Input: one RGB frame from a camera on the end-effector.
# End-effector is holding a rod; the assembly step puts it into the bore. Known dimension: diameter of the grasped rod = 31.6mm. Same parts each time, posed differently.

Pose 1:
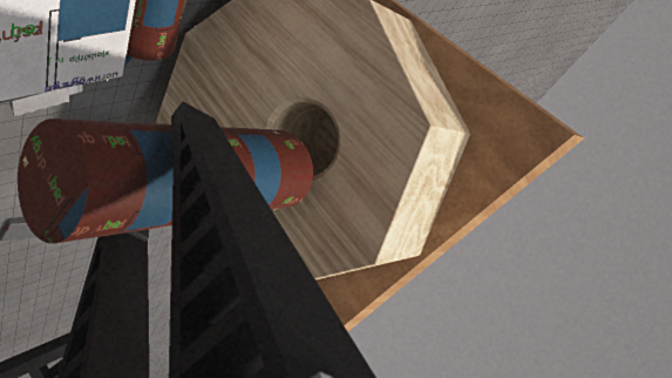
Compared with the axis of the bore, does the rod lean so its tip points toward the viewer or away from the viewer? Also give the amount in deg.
Away, 3°
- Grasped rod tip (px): x=277, y=168
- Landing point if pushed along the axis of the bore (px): x=293, y=169

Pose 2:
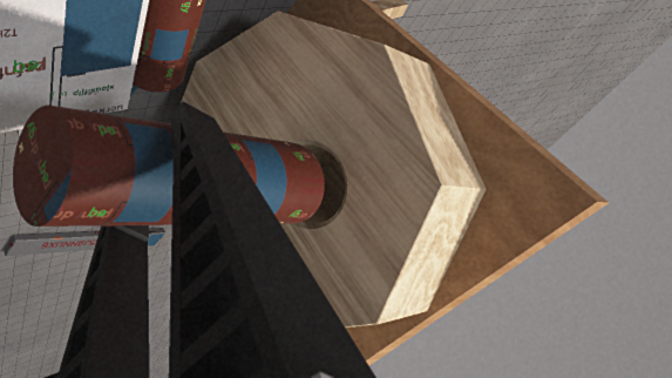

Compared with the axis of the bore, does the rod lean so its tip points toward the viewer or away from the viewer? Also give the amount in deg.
0°
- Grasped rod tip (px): x=288, y=182
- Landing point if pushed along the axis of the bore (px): x=306, y=183

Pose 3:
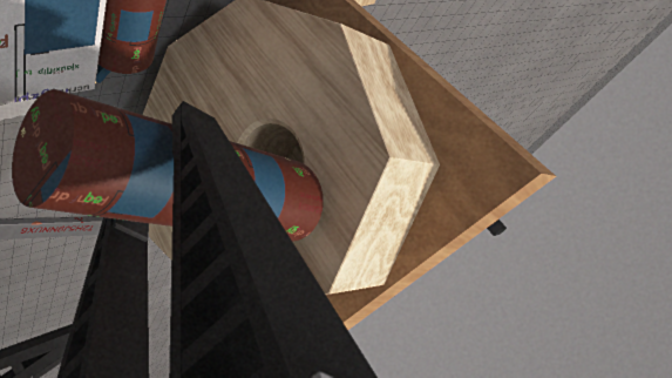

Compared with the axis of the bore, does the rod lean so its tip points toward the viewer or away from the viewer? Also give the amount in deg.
0°
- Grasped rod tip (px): x=287, y=199
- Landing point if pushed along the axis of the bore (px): x=291, y=199

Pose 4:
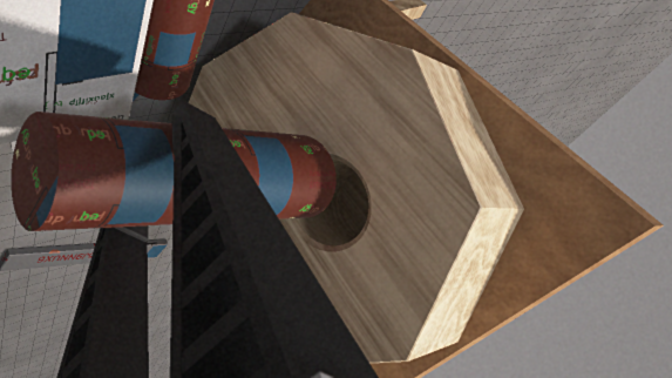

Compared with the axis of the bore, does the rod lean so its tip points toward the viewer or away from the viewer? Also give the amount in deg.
Toward, 5°
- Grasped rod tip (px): x=300, y=175
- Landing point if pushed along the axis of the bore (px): x=305, y=176

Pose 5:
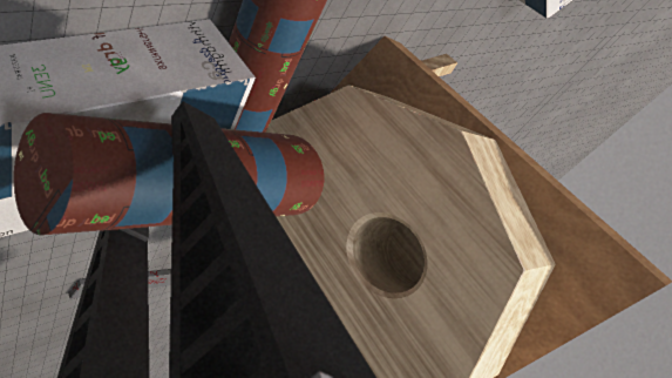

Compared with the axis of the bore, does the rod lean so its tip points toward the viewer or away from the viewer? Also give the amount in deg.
0°
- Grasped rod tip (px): x=288, y=174
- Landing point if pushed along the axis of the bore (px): x=362, y=180

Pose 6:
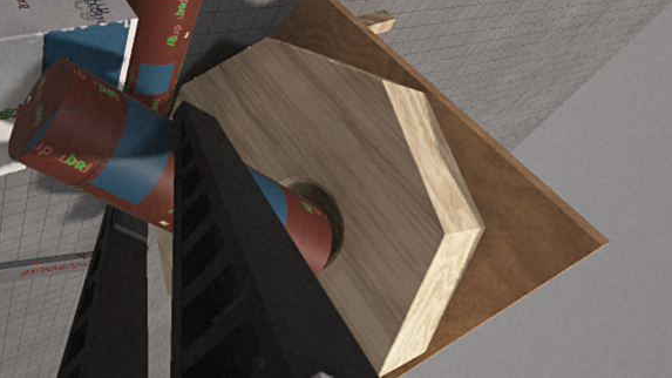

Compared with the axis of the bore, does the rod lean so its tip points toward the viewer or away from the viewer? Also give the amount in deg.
Toward, 5°
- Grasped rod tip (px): x=294, y=241
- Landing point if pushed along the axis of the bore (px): x=311, y=239

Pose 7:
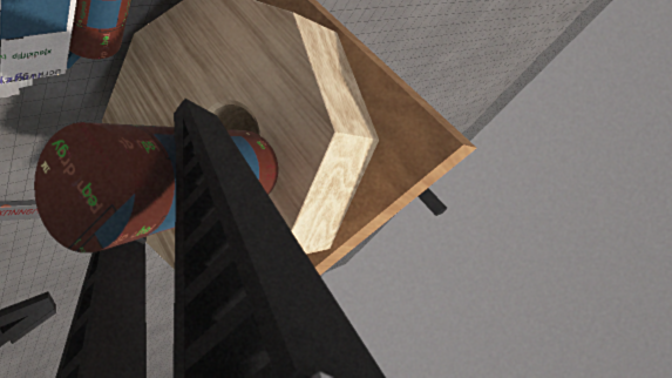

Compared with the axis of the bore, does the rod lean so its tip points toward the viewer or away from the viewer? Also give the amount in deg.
Away, 15°
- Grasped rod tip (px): x=242, y=166
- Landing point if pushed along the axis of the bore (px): x=248, y=167

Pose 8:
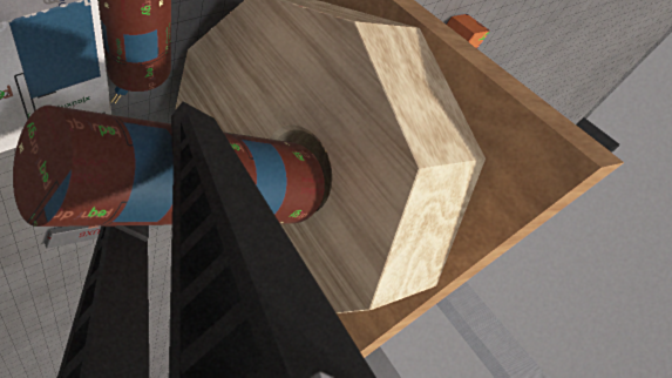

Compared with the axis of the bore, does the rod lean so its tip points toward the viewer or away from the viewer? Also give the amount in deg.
Away, 10°
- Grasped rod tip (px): x=288, y=182
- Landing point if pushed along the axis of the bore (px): x=297, y=180
